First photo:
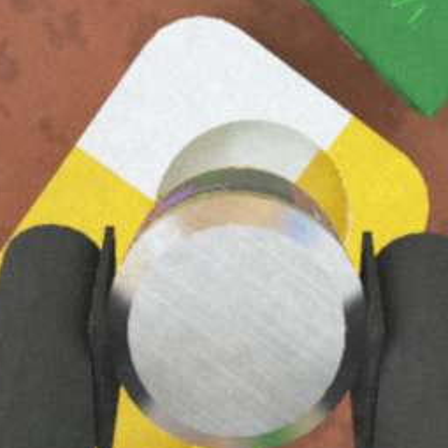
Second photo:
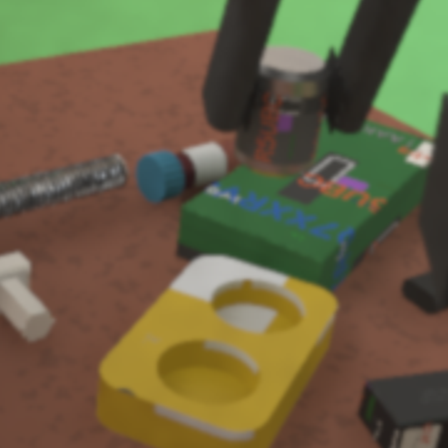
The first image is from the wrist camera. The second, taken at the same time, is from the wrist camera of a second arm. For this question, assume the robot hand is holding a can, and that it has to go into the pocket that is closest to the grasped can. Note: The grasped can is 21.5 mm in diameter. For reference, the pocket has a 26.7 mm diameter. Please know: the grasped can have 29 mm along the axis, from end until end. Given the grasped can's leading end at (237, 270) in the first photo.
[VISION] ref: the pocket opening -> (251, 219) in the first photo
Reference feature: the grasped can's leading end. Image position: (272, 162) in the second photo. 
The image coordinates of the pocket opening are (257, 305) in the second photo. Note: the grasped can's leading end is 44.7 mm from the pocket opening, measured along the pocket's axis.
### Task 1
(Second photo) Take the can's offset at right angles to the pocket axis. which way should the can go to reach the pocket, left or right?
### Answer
right
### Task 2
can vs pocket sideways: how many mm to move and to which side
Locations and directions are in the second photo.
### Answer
2.1 mm, right
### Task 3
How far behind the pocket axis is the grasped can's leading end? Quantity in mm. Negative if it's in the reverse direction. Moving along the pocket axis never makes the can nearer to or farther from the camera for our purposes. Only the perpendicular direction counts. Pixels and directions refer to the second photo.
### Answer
+0.3
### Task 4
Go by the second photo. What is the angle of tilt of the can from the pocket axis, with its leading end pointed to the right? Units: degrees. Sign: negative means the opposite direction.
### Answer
-0.1
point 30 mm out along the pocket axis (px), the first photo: (254, 256)
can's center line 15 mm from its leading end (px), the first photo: (236, 298)
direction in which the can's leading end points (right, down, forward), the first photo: [0.00, -0.23, 0.97]
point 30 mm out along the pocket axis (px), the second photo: (272, 212)
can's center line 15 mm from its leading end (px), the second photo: (281, 110)
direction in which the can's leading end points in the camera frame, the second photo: [-0.10, 0.88, 0.46]
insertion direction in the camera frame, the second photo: [-0.10, 0.88, 0.46]
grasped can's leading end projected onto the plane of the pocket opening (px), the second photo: (250, 303)
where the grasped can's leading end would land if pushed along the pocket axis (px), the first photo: (237, 212)
